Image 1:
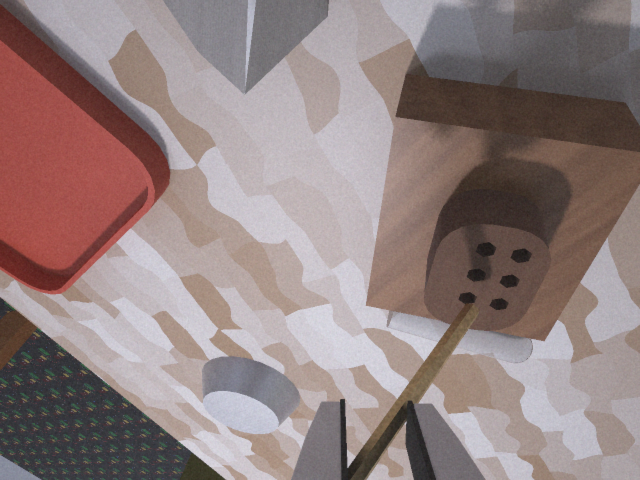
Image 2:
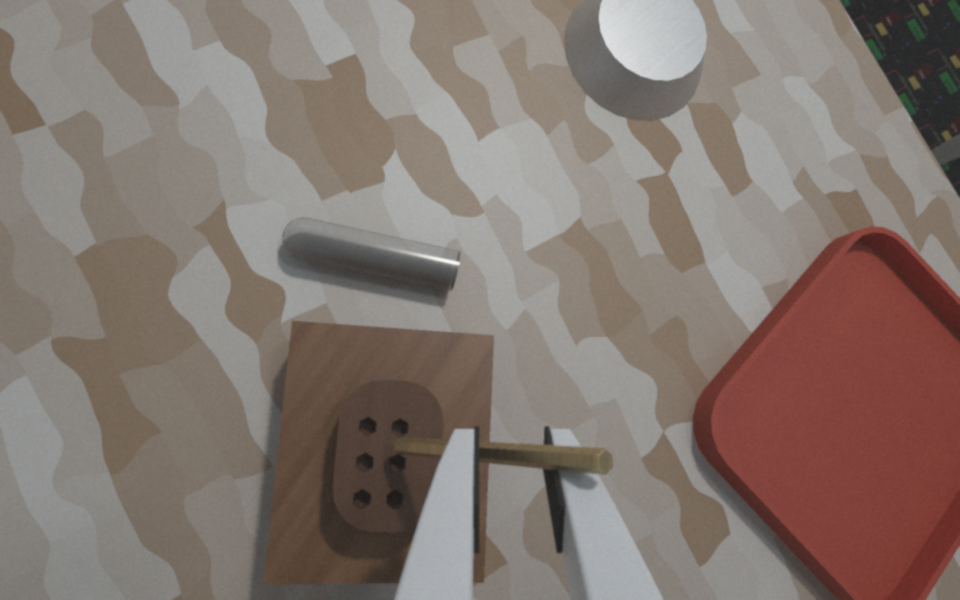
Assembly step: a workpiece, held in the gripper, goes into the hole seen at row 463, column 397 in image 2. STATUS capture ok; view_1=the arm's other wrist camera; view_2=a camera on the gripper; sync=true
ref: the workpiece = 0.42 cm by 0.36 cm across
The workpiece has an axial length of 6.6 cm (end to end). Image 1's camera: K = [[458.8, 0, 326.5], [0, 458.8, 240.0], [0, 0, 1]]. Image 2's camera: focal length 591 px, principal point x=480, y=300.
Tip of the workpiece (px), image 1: x=472, y=309
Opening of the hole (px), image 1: x=476, y=275
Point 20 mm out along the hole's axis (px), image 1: x=478, y=337
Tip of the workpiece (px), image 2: x=400, y=445
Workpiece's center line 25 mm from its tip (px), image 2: x=458, y=450
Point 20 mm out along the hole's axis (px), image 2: x=402, y=471
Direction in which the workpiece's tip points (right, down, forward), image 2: [-0.60, 0.16, 0.79]
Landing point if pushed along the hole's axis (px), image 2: x=398, y=444
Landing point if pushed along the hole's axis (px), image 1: x=471, y=287
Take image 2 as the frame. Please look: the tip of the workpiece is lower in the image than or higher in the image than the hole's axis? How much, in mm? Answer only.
Higher, 4.8 mm
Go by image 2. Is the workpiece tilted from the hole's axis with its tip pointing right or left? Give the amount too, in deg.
Left, 25°
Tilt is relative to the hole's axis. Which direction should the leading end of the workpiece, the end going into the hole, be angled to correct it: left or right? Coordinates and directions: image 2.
right
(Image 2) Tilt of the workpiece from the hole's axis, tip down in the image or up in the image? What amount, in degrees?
Down, 1°
